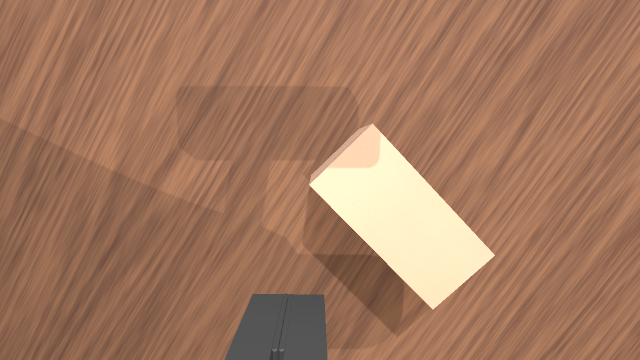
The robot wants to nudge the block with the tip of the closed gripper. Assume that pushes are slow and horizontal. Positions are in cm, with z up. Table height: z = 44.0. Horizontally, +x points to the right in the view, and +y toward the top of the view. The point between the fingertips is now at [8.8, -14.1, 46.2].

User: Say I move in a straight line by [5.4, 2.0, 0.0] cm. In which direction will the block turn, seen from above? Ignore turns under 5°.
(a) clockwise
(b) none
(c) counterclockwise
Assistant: c
